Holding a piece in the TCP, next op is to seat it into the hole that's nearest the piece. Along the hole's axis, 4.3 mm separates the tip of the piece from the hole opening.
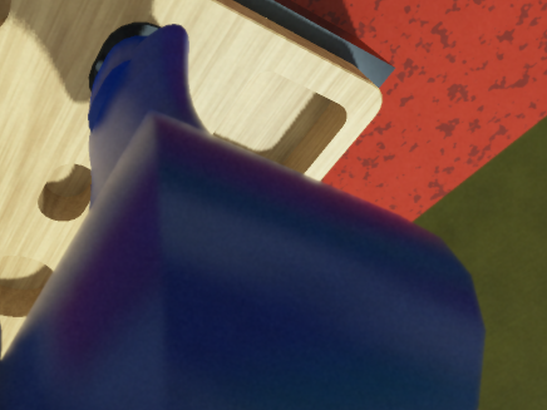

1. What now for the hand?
It's lined up and straight, so push it straight in.

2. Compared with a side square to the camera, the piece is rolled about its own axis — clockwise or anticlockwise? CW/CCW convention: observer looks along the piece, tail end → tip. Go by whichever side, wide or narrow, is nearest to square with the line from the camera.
Clockwise

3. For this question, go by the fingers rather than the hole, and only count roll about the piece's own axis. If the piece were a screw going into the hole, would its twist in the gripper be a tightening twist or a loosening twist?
It would be a tightening twist of 30 degrees.

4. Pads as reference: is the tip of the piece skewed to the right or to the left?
Left

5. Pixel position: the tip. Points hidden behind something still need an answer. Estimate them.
(135, 79)

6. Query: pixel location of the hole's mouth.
(135, 71)

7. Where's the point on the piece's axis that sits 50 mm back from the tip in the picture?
(141, 232)

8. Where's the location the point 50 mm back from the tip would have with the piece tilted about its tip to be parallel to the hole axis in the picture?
(139, 233)

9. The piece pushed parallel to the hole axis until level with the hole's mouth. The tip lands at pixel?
(135, 72)
